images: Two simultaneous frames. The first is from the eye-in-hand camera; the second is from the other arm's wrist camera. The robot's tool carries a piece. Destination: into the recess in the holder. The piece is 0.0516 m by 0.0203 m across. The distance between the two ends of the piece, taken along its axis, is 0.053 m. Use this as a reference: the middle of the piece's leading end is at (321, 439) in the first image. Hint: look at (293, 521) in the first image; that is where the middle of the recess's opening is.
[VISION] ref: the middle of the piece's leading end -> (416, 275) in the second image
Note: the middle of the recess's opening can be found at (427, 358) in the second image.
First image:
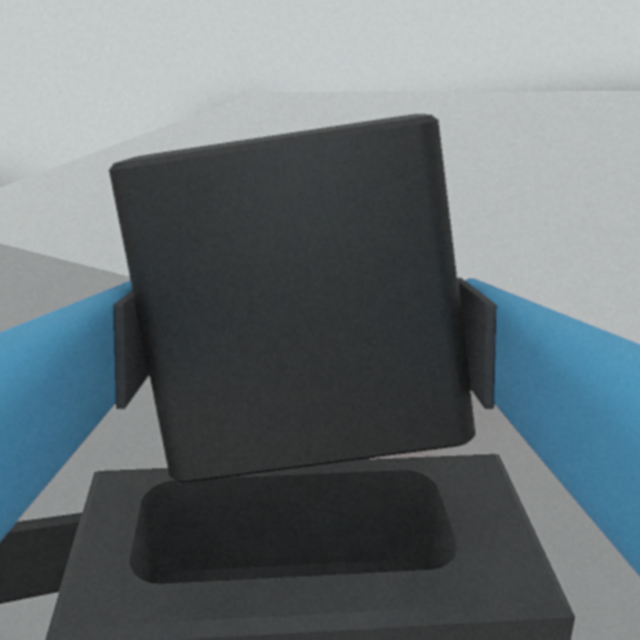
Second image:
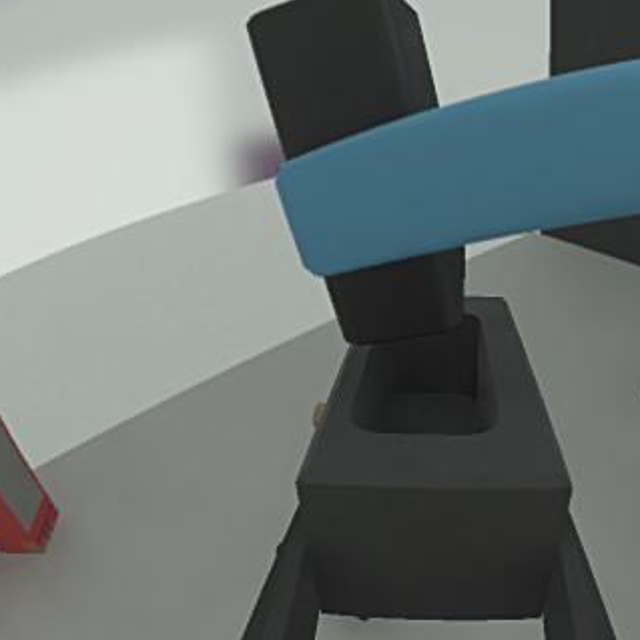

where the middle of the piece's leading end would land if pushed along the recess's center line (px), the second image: (416, 347)
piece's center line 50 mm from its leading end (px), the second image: (352, 27)

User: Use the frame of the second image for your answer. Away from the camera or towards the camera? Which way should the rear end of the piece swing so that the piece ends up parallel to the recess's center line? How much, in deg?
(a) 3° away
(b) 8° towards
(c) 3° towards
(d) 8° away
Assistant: d

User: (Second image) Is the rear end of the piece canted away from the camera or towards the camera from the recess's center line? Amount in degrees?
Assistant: towards, 8°
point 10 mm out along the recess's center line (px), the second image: (428, 311)
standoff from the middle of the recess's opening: 15.8 mm

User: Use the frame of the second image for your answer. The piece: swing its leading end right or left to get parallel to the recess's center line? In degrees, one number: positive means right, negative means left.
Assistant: -13

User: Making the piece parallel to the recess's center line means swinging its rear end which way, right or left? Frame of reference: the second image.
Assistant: right
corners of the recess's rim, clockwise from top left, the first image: (144, 481), (431, 468), (465, 568), (124, 586)

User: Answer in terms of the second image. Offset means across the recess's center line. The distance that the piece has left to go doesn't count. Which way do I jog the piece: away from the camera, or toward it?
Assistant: toward

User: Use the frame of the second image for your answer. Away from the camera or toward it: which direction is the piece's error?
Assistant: Away from the camera.
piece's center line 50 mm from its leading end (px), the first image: (277, 157)

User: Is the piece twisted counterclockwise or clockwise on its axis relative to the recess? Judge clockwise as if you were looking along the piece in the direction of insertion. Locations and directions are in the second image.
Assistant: clockwise

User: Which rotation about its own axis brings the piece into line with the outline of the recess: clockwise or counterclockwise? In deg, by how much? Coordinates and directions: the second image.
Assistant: counterclockwise, 4°
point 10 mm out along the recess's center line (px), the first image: (292, 477)
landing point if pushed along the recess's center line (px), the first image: (320, 510)
